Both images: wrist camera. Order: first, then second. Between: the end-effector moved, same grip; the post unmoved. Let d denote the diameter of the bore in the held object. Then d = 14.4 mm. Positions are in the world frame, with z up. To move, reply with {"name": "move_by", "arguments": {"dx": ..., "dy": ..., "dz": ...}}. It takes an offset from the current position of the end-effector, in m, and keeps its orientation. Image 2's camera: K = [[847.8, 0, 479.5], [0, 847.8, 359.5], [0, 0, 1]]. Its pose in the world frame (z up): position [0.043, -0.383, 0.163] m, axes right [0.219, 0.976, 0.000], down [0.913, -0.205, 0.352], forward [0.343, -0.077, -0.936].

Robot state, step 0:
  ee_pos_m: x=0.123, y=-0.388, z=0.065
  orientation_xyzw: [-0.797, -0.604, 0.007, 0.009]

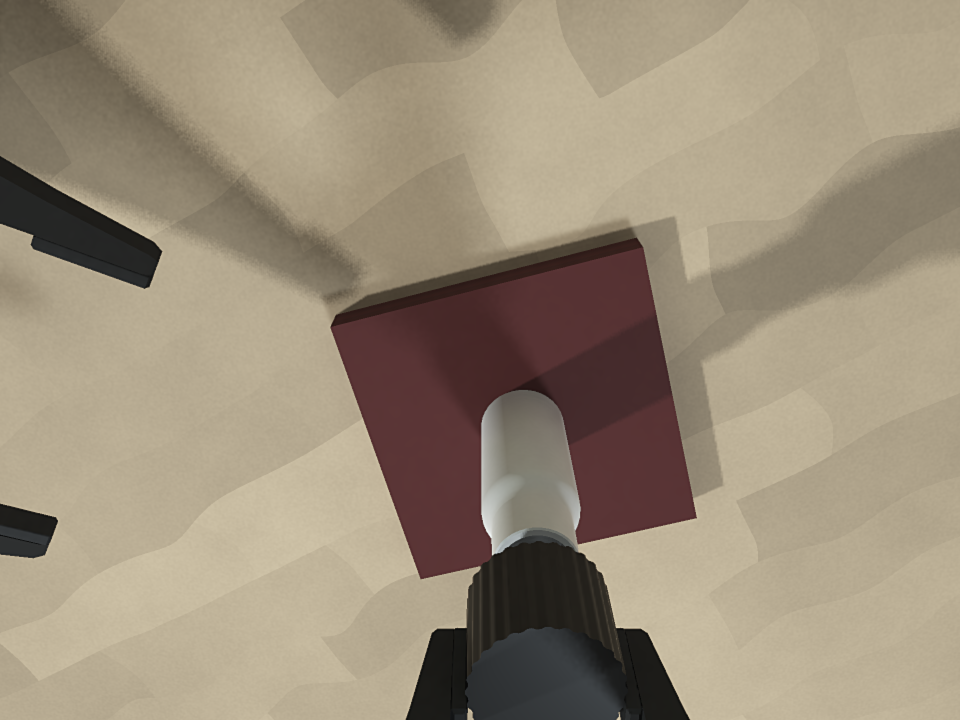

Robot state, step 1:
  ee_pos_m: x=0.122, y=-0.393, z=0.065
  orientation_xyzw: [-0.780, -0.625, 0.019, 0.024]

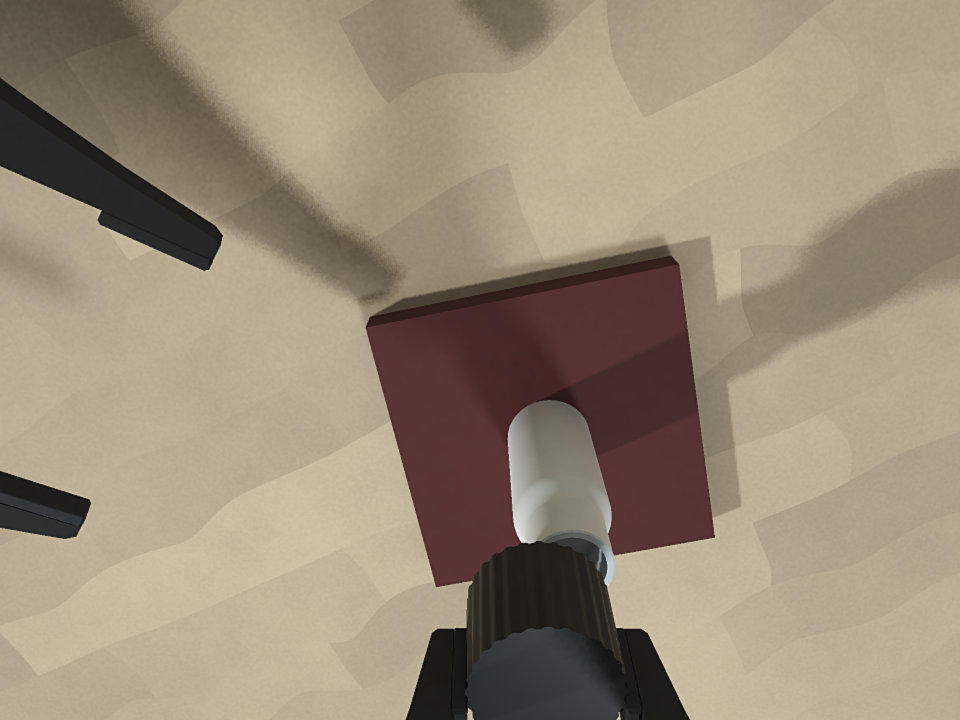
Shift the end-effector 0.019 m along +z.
{"name": "move_by", "arguments": {"dx": 0.000, "dy": 0.000, "dz": 0.019}}
